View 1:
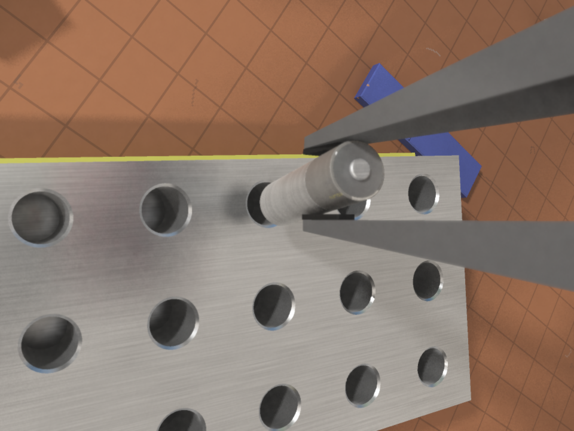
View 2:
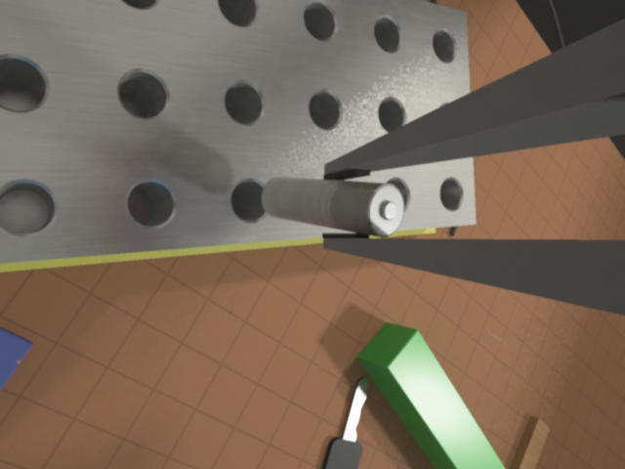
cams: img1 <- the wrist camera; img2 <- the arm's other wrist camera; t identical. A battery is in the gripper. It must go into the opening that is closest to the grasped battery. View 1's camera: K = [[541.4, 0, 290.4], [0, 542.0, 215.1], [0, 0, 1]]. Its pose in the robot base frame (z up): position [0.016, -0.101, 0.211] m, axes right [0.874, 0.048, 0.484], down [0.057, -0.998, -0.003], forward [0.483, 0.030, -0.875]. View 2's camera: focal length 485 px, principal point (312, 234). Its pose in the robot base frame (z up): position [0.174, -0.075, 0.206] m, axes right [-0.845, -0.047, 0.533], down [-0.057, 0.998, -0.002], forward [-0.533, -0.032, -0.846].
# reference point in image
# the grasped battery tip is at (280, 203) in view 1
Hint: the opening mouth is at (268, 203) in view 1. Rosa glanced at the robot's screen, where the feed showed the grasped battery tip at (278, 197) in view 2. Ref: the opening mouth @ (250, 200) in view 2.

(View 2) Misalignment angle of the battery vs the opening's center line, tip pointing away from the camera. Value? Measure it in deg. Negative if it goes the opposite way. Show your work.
Tip at (278, 197)
50 mm back along its center line: (387, 210)
If it were straight, that would be at (371, 184)
The difference has a component of 14.0 px away from the camera
At about 2.98 px/mm, that's 14.0 / 2.98 = 4.7 mm
Its tail end leans asin(4.7 / 50) = 5° that way, so its tip points towards the camera
=> -5
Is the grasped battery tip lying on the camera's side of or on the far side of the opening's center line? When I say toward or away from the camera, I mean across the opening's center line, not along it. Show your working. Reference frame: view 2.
View 2: tip at (278, 197), opening at (250, 200)
View 1: tip at (280, 203), opening at (268, 203)
Let g be the gap along the axis, d the offset away from view 2's camera, and s the offset downward in view 2
s ≈ 0.2 mm
In view 2 it looks 9.5 mm out along the axis: 0.43 g + 0.9 d = 9.5
In view 1 it looks 4.1 mm out along the axis: 0.45 g - 0.89 d - 0.1 s = 4.1
Solving: g = 15.4 mm, d = 3.2 mm
=> Far side
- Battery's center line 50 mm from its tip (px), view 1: (358, 170)
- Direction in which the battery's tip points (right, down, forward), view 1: [-0.37, 0.13, 0.92]
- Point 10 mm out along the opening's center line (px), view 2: (263, 198)
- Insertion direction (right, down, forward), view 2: [-0.53, 0.00, 0.85]
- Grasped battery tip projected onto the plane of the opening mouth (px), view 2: (258, 200)
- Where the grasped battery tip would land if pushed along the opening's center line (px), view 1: (259, 204)
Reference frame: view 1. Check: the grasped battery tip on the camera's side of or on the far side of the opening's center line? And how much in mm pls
Camera's side, 3.2 mm
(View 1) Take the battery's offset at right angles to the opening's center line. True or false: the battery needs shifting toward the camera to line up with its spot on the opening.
False
